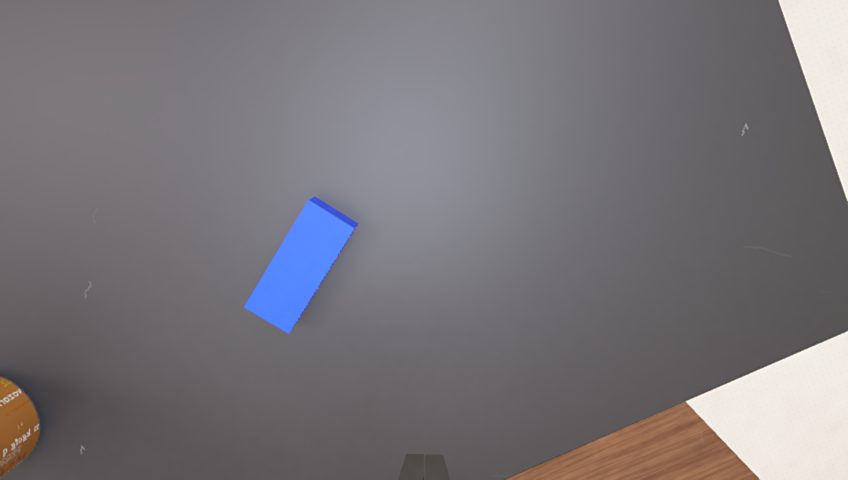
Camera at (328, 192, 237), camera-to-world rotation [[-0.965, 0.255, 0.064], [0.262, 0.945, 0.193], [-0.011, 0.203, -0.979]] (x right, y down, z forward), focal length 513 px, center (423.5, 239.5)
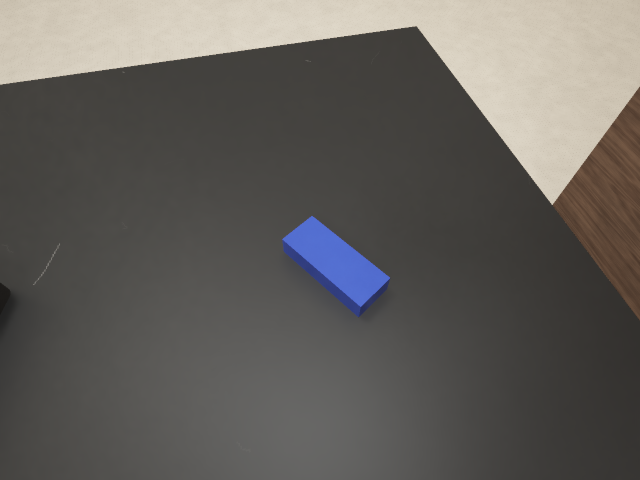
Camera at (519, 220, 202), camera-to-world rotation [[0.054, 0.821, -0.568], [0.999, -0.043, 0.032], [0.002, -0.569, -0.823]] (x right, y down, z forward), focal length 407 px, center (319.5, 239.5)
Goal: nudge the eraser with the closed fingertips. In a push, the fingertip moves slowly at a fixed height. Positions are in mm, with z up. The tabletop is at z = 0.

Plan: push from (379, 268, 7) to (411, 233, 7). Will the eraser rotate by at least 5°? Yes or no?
Yes
